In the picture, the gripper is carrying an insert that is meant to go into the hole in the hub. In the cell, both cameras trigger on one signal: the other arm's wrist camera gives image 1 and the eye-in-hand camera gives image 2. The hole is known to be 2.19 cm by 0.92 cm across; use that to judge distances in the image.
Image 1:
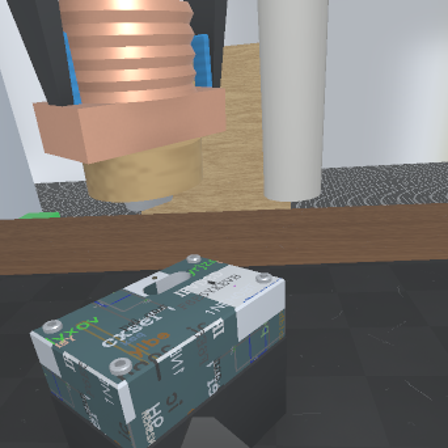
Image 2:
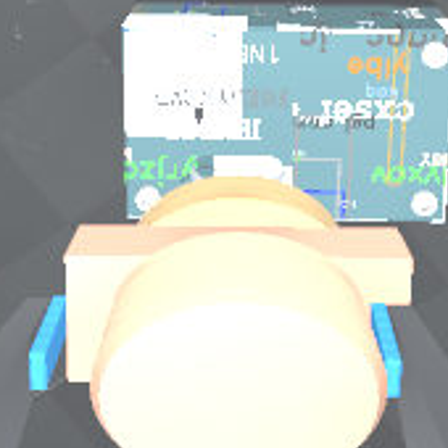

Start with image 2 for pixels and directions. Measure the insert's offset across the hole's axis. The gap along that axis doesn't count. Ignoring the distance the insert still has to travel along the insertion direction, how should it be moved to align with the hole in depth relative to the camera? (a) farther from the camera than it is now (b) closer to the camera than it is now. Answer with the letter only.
b
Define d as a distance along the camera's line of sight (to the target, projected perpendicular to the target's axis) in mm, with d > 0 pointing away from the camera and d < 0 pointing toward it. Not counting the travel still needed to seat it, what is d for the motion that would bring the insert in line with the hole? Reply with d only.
-2.1
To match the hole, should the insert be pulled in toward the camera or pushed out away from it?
Pulled in
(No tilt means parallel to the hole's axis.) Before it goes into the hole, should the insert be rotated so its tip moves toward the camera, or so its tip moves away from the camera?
It should be rotated so its tip moves toward the camera.
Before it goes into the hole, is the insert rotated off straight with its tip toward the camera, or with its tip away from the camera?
It's rotated with its tip away from the camera.
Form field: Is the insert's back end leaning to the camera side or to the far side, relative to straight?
The back end leans 5.1° to the camera side.
